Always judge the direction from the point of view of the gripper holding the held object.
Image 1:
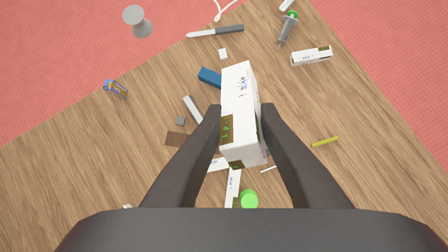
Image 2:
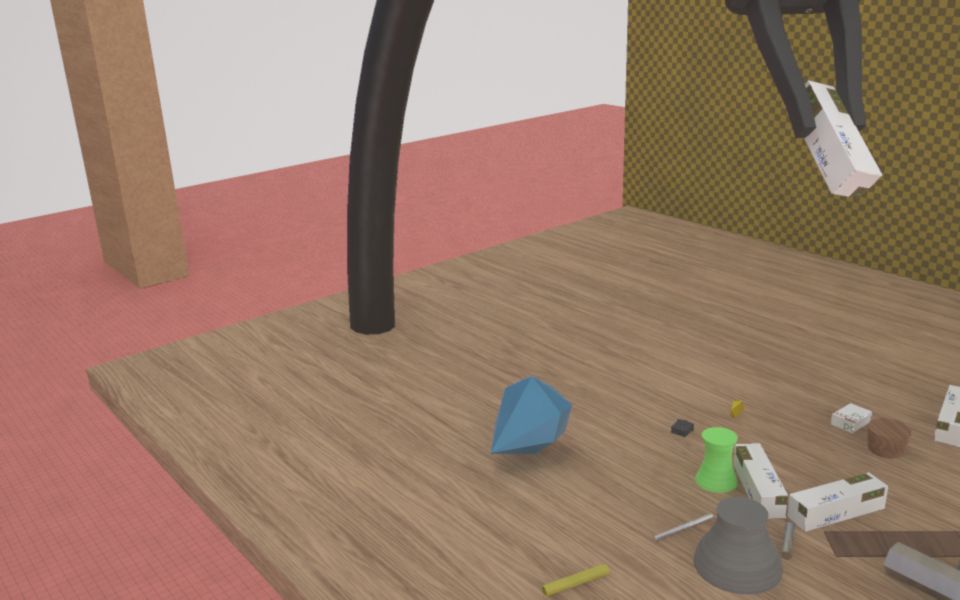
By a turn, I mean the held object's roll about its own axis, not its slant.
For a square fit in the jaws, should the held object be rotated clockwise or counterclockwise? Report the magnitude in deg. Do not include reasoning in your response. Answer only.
18° clockwise

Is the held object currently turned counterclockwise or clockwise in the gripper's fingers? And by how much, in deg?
18° counterclockwise
